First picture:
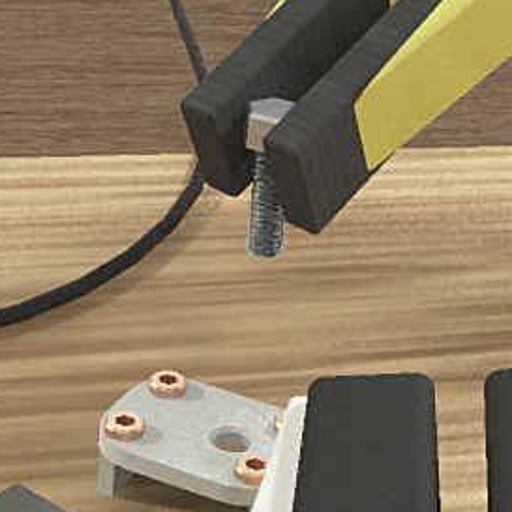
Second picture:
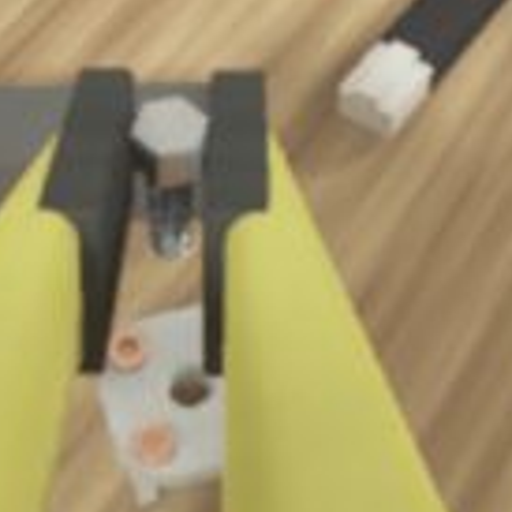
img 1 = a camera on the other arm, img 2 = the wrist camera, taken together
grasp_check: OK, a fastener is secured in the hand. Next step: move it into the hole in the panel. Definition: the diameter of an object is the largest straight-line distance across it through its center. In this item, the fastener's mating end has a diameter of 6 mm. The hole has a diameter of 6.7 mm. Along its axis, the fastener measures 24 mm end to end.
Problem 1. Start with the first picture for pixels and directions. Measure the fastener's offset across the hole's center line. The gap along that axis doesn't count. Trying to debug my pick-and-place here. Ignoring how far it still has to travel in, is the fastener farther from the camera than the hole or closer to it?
Closer
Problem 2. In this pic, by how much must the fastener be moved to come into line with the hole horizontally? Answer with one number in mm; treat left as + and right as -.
+2 mm
